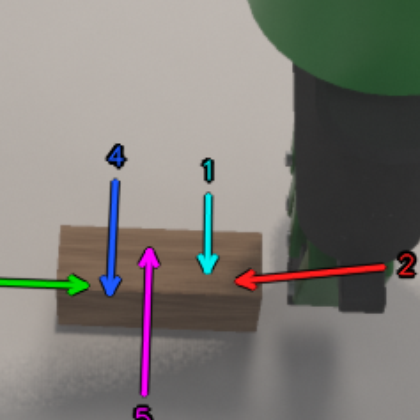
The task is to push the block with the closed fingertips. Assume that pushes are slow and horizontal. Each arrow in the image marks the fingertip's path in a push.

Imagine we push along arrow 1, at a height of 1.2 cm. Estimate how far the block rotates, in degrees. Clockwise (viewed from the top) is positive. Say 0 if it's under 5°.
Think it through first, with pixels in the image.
The push goes from (208, 195) to (207, 270).
In the image, it goes mostly down.
The center of mass is at (158, 279).
The push's line passes right of the center of mass.
Pushing down, right of the center of mass, turns it clockwise.
Answer: 28
